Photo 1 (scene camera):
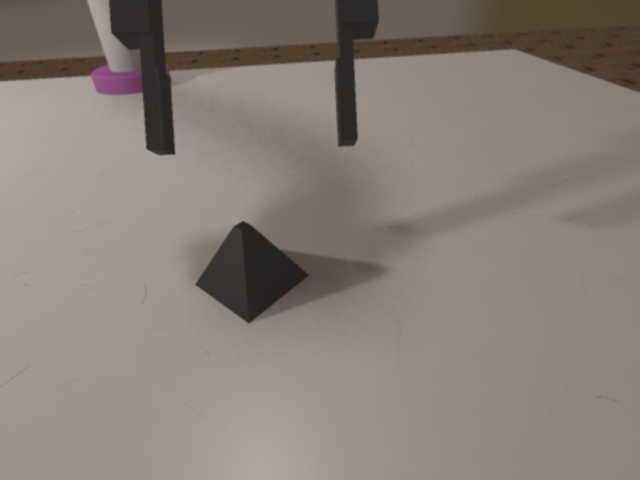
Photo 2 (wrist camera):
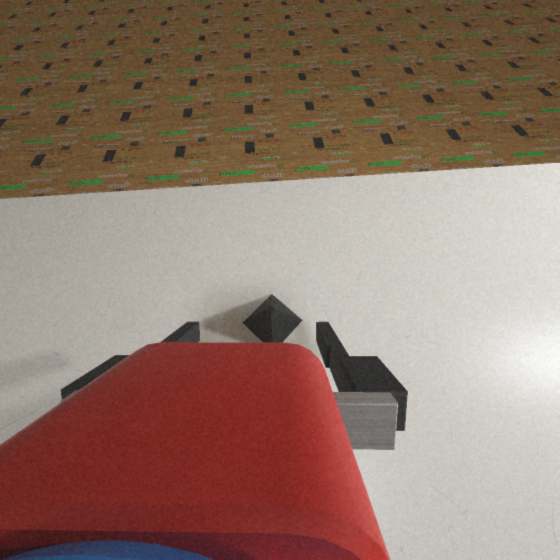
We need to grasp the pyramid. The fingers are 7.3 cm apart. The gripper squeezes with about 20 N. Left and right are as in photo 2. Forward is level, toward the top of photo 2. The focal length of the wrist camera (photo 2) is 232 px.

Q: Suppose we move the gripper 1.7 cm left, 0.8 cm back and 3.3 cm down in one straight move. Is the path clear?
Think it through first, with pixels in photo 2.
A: Path of the gripper's tip: (257, 331) to (239, 353)
Height above the table: 5.6 cm to 2.2 cm
Nothing is in the way.
Answer: Yes.

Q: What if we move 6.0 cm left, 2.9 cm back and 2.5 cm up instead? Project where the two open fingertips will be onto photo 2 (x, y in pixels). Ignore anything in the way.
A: (50, 377) and (200, 377)

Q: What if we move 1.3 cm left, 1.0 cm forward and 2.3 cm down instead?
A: (194, 325) and (293, 325)

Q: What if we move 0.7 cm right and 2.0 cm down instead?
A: (218, 338) and (322, 338)

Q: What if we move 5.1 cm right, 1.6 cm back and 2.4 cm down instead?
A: (281, 362) and (388, 363)
